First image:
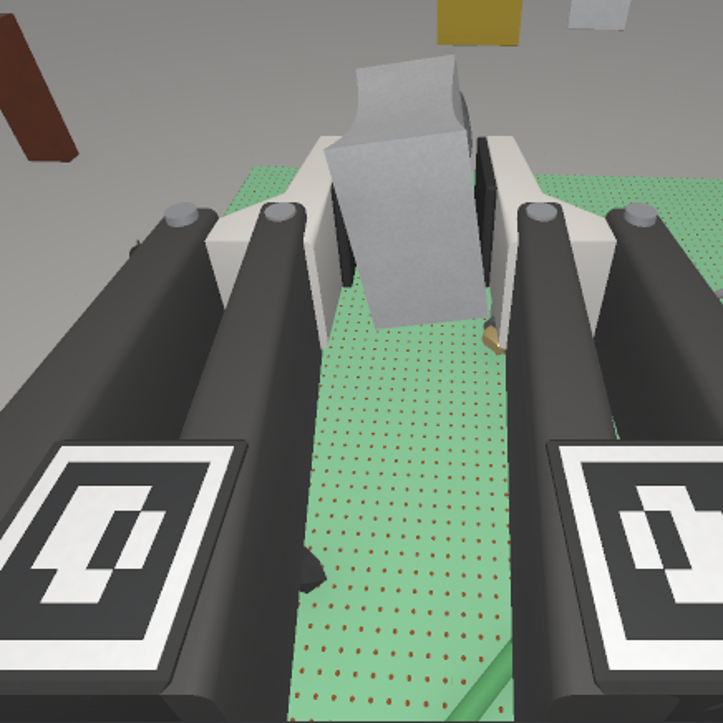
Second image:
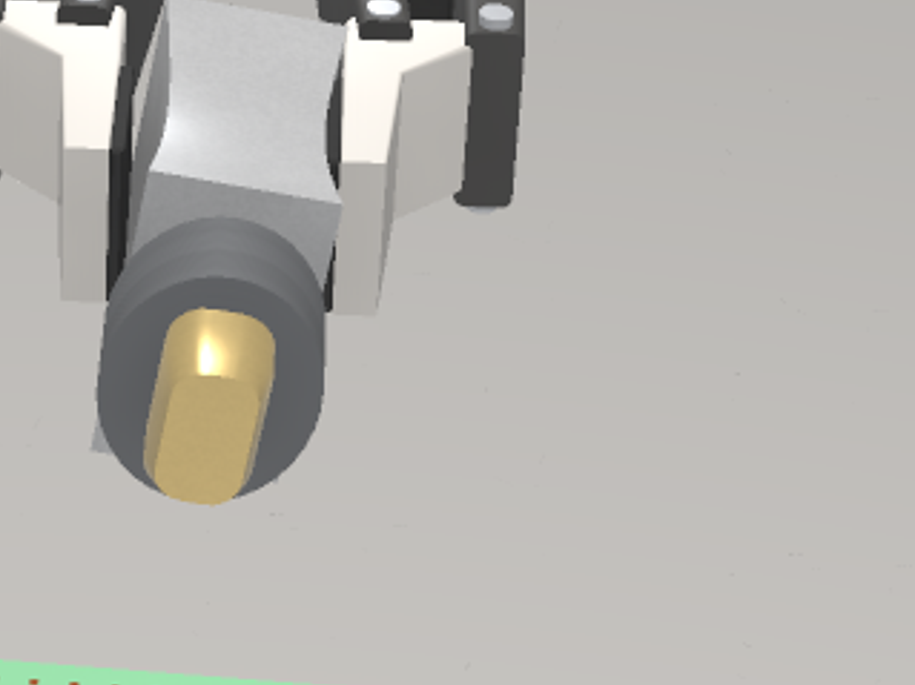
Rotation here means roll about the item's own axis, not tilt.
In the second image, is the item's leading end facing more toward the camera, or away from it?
toward
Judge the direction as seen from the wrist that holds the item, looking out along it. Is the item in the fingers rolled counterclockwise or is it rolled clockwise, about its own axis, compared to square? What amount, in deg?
8.4° counterclockwise
